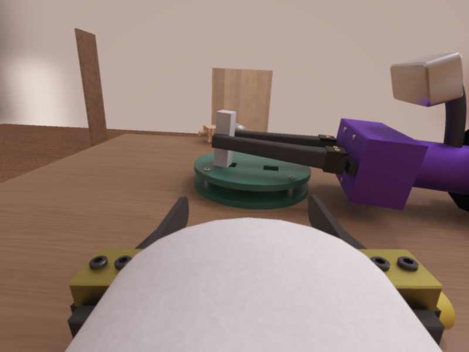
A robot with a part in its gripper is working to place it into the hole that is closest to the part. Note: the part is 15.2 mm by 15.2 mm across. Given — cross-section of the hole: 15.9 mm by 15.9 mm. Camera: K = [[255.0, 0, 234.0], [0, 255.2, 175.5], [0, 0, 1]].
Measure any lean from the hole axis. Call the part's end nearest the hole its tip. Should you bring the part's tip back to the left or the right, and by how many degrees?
The right, 2°
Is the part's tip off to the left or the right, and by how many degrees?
The left, 2°
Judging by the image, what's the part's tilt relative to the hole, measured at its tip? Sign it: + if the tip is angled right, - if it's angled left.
-2°
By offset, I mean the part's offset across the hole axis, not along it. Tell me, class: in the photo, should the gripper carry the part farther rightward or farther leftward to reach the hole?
It should carry it farther rightward.
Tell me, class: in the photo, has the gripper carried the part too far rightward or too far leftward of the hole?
It has carried it too far leftward.
